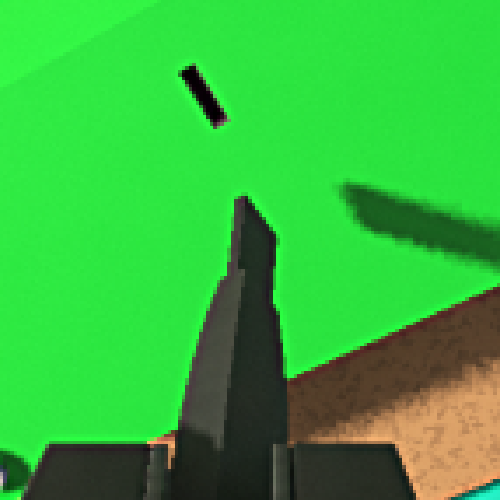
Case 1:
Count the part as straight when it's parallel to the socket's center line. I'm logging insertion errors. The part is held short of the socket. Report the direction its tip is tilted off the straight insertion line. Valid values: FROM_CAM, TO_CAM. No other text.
TO_CAM
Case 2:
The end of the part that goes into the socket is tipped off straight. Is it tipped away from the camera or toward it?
toward
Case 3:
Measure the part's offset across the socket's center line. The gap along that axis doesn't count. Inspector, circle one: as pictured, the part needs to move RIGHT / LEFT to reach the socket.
Left
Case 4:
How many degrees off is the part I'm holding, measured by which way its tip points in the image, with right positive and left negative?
5°
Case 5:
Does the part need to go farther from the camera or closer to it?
Closer to the camera, by 8 mm.
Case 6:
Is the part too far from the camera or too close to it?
Too far from the camera, by 8 mm.
